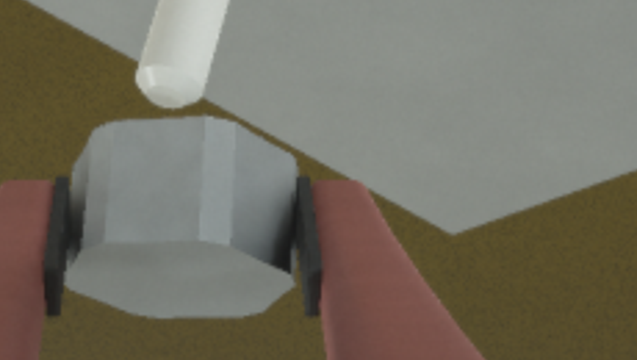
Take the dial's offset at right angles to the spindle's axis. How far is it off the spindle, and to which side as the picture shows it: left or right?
4 mm to the right
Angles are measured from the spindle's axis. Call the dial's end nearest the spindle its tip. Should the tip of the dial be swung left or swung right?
It should be swung right.
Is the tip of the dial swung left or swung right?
It's swung left.
